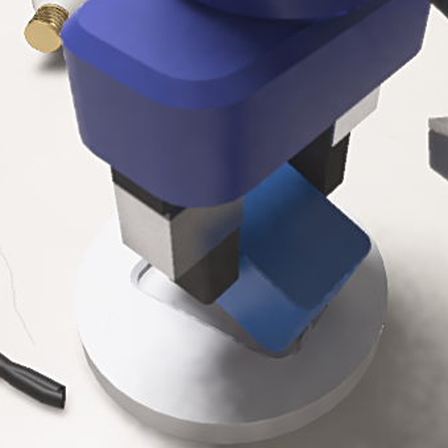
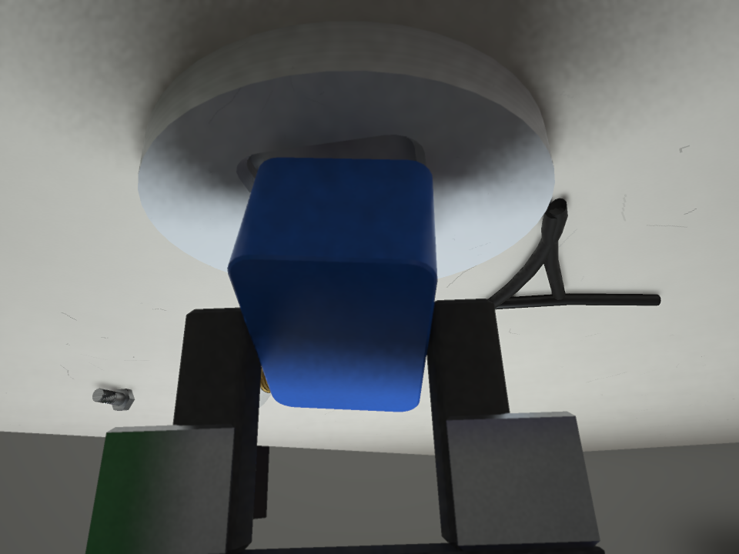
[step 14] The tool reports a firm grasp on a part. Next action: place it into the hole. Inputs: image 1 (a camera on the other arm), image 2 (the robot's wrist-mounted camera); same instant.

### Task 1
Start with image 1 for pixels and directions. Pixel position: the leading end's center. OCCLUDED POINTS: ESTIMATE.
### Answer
[244, 257]
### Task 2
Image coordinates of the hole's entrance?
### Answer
[236, 276]
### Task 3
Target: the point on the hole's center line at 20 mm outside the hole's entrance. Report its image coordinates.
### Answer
[236, 235]
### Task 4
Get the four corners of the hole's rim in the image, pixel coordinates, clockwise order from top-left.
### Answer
[196, 208], [340, 274], [285, 361], [129, 279]
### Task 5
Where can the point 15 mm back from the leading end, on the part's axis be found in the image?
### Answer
[258, 231]
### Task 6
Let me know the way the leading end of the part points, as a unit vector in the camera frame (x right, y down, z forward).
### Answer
[-0.35, 0.65, 0.68]
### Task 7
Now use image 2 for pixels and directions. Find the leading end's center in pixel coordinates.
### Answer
[349, 254]
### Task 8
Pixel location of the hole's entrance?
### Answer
[351, 218]
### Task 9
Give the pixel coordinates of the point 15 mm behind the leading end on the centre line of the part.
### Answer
[344, 304]
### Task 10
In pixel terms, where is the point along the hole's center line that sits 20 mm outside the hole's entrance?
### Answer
[353, 292]
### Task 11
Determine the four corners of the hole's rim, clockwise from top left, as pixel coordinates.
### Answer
[237, 162], [412, 137], [429, 257], [313, 269]
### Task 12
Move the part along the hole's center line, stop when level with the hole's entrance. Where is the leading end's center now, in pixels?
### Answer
[348, 212]
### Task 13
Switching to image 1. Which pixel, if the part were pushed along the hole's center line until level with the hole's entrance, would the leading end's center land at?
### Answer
[244, 280]
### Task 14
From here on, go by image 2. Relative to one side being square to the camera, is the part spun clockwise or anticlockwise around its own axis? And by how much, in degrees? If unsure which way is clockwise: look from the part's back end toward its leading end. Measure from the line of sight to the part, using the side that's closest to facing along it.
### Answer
6° anticlockwise
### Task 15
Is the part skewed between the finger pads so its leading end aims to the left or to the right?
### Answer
Right
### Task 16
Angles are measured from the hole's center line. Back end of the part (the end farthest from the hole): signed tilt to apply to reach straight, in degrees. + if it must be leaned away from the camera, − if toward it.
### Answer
17°
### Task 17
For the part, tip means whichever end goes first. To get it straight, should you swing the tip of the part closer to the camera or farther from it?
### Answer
closer
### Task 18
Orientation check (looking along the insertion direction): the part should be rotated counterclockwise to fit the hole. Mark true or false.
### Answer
True
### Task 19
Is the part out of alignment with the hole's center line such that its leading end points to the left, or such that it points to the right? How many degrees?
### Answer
5° right
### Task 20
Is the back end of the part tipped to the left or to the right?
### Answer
left
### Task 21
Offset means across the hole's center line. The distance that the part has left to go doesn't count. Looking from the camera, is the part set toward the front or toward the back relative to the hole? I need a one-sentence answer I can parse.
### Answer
It is set toward the front.
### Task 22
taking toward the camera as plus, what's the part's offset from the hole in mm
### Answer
+3.0 mm
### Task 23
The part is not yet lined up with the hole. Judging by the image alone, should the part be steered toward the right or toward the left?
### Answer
Toward the right
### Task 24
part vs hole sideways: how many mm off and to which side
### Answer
0.7 mm, left
